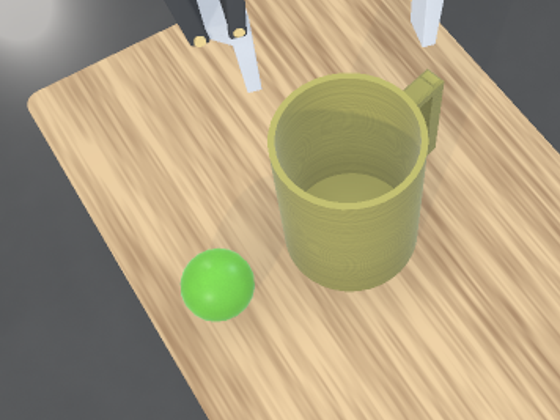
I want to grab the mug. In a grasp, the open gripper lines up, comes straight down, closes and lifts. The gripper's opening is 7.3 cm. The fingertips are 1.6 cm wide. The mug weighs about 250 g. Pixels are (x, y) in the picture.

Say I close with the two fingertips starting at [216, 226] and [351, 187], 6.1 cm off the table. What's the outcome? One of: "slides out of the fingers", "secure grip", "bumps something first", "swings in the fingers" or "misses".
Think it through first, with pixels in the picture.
Way in: clear.
The fingers overlap it by 4.2 cm from their tips.
Width at the pads: 0.5 cm
Once gripped, the pads press on it about 5° from head-on.
Weight: about 250 g
Center of mass: [357, 186], 4.3 cm horizontally from the middle of where it's gripped
The pads can hold that.
Answer: secure grip
